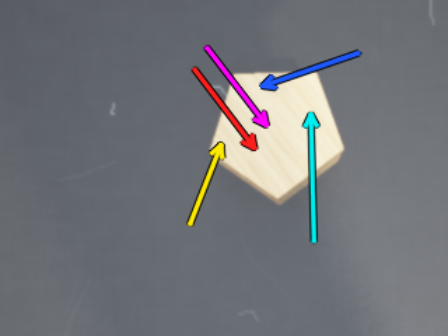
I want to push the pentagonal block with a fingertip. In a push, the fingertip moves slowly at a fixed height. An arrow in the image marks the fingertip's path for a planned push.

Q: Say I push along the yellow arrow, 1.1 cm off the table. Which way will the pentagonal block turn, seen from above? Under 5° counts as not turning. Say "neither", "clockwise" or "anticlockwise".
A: clockwise
